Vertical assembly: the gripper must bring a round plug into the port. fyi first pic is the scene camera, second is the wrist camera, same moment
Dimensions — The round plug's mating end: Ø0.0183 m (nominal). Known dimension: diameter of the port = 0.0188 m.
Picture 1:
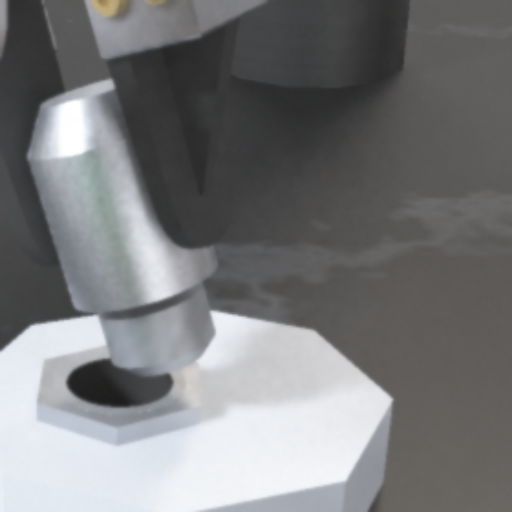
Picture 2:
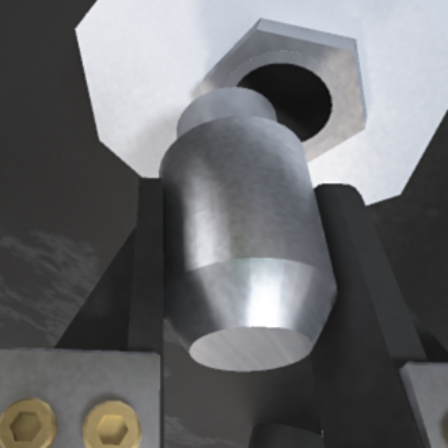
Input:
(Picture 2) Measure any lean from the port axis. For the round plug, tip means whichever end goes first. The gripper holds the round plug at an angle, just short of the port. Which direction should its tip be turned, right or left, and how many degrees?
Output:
Right, 19 degrees
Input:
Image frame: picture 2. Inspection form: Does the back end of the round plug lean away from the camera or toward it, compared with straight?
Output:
The back end leans 2° toward the camera.
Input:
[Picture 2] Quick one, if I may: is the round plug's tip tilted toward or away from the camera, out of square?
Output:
Away
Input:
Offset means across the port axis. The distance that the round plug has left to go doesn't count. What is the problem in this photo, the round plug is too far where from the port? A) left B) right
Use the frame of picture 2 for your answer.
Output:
A
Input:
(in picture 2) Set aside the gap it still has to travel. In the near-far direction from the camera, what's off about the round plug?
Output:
It's too far from the camera.
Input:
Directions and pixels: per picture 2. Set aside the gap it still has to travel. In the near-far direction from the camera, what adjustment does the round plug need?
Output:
Move it nearer the camera.
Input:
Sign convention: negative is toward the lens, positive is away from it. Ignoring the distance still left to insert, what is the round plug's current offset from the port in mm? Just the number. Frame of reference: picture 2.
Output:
1.0
